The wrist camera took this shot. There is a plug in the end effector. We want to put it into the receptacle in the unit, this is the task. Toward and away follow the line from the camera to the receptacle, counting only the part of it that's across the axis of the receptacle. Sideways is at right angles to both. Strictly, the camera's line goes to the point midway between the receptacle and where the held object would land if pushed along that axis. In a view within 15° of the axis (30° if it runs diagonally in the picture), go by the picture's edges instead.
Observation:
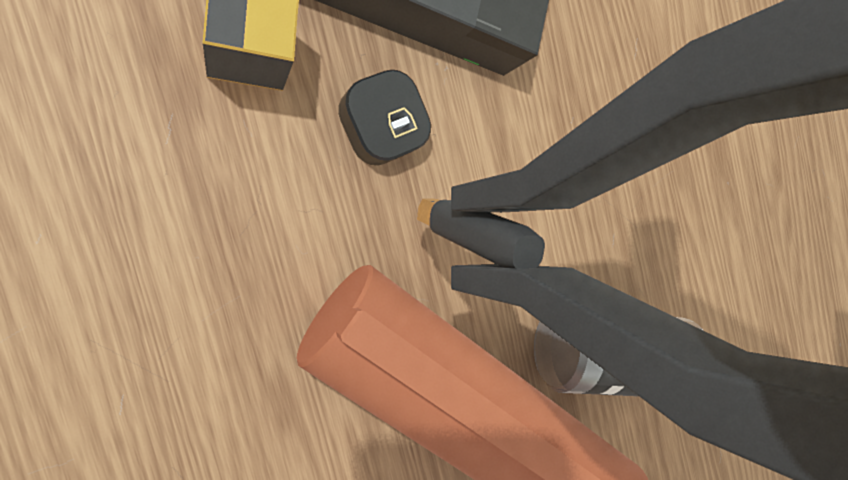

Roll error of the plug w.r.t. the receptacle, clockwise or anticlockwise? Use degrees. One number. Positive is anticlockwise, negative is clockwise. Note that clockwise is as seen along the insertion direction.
-25
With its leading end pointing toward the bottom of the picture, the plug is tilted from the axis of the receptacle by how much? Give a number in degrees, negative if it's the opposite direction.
-17
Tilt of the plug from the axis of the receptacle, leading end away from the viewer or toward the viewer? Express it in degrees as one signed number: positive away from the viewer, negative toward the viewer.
-1
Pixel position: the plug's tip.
[428, 209]
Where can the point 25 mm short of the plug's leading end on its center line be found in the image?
[467, 226]
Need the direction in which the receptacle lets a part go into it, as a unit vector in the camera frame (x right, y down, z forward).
[-0.36, 0.01, 0.93]
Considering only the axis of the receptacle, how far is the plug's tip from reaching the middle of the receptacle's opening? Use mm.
11.0 mm
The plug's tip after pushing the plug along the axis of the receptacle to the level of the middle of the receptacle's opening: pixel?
[417, 211]
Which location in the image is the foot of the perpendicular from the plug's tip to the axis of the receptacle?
[411, 114]
